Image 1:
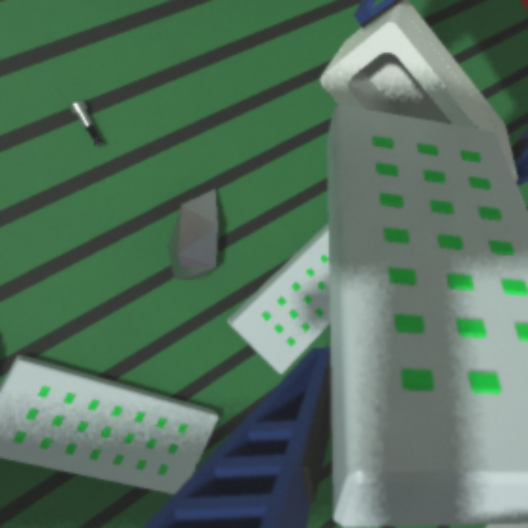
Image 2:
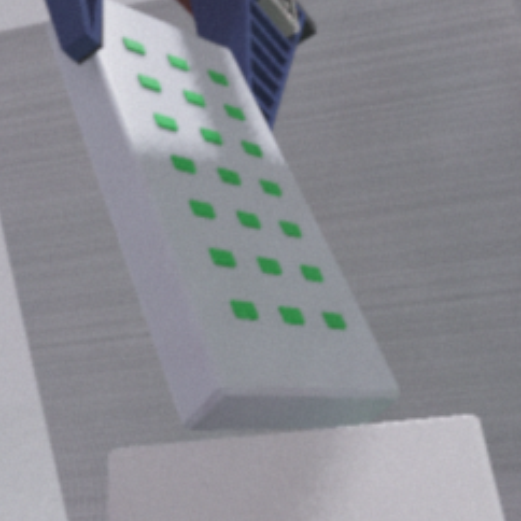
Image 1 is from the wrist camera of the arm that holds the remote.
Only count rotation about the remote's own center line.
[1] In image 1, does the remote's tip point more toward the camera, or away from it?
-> Away

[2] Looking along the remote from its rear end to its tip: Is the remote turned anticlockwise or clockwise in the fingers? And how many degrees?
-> Clockwise, 18.7°

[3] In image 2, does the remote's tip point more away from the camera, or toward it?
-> Toward

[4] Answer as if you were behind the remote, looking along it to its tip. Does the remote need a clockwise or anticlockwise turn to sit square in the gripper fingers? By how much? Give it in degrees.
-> Anticlockwise, 18.7°
